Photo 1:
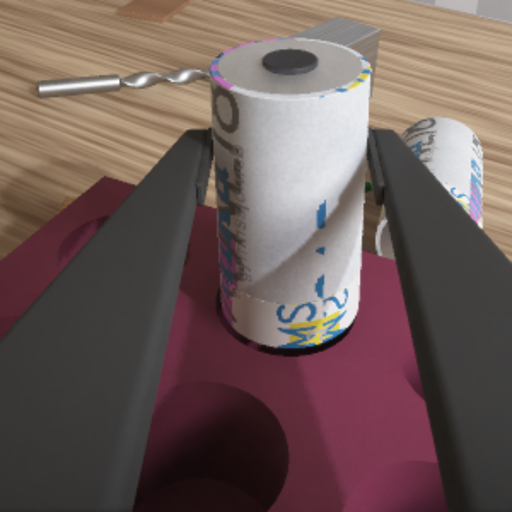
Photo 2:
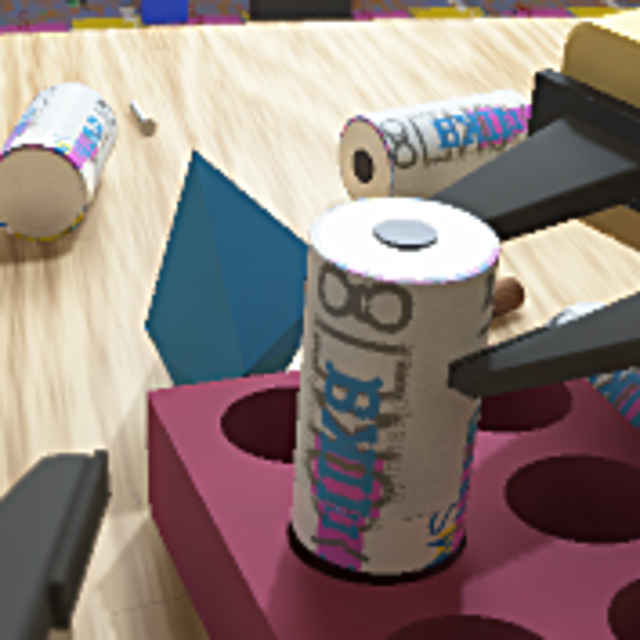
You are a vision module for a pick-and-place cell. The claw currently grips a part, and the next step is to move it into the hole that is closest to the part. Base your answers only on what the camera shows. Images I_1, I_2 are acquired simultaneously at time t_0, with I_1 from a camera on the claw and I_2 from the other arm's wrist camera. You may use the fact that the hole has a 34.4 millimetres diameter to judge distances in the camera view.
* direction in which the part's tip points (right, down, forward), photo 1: [0.00, 0.91, 0.42]
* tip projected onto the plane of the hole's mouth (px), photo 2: [377, 531]

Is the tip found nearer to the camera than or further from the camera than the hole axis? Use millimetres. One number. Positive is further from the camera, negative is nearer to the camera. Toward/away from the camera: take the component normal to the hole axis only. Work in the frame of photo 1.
-0.9

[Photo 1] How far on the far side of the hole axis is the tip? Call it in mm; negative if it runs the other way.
-0.9
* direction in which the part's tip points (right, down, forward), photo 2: [-0.09, 0.85, 0.52]
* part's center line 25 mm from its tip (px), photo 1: [290, 212]
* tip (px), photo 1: [290, 299]
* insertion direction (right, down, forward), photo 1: [-0.07, 0.90, 0.44]

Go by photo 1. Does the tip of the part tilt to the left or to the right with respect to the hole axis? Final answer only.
right

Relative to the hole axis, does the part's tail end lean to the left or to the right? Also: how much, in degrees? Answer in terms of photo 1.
4° left
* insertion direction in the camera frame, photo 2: [-0.05, 0.88, 0.47]
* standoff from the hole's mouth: 2.1 mm
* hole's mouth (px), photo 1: [286, 302]
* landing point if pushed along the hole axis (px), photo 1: [289, 305]
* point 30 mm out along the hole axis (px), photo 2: [382, 397]
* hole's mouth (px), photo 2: [376, 534]
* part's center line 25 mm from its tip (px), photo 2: [388, 412]
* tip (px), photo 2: [377, 522]
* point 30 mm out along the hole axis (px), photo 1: [295, 200]
